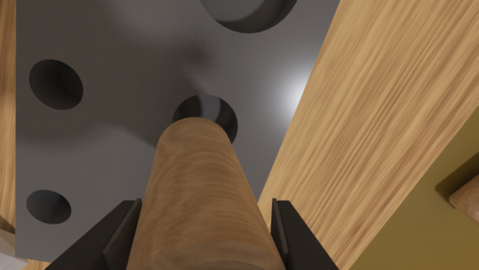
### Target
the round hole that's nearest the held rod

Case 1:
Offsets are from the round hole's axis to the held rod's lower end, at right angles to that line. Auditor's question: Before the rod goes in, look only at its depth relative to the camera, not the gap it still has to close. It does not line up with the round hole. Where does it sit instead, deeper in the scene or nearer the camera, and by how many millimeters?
Deeper in the scene, 6.6 mm
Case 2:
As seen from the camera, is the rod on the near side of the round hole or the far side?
far
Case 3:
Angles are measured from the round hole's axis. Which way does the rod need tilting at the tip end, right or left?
Right
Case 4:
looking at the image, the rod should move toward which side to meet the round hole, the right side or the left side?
the right side
